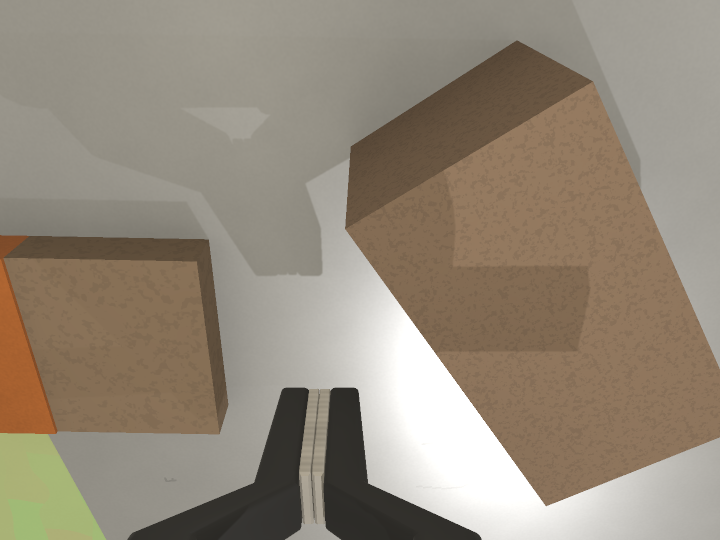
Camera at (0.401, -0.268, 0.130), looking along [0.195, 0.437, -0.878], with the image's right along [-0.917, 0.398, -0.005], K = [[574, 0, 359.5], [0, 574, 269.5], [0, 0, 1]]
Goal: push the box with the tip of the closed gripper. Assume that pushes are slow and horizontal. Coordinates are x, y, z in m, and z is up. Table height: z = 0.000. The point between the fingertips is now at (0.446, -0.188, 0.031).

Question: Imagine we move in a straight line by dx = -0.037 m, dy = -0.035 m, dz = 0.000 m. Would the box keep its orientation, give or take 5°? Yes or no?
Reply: No

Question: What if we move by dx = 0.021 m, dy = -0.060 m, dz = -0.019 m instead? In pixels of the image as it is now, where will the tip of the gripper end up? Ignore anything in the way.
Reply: (123, 189)

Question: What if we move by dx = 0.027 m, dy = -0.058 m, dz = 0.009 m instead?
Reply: (43, 264)
